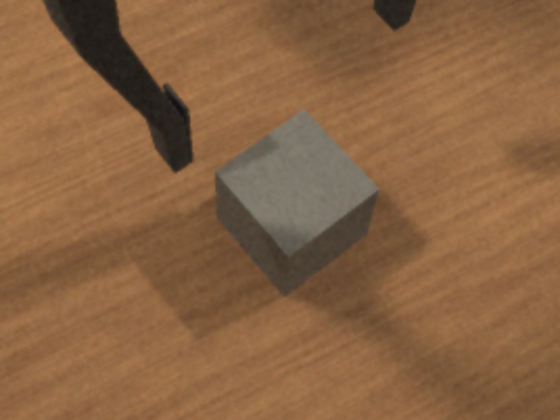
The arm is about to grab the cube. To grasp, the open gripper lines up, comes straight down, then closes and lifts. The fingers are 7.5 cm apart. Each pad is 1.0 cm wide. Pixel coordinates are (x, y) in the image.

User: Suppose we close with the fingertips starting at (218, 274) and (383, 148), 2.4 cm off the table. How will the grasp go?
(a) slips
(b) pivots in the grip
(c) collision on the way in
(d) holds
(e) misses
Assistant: d
